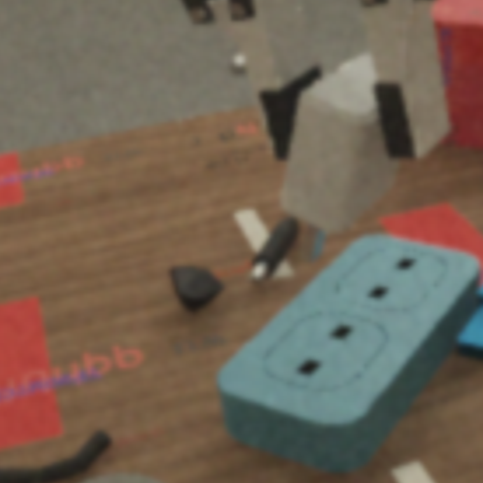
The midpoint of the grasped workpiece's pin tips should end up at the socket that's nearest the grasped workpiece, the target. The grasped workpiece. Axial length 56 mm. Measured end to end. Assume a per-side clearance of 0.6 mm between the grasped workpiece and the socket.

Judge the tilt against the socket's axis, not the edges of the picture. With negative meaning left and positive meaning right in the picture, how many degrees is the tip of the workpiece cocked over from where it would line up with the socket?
-14°
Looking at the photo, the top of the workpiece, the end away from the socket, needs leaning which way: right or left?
left
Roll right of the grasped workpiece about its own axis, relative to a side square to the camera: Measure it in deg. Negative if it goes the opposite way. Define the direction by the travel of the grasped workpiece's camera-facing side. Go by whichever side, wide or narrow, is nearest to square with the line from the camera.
-22
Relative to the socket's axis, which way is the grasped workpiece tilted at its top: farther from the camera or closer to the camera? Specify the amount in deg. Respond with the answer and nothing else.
closer, 8 degrees
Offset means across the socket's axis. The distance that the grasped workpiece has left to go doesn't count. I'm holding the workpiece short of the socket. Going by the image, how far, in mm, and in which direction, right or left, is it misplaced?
3.8 mm, right
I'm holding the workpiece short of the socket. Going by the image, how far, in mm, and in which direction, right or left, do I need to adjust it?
3.8 mm, left
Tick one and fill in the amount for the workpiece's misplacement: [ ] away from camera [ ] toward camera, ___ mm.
Toward camera, 4.0 mm
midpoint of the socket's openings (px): (325, 349)
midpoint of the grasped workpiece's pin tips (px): (328, 240)
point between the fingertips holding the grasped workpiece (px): (360, 144)
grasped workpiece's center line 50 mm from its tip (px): (360, 99)
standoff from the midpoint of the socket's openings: 4.38 cm
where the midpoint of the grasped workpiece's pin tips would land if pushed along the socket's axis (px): (337, 355)
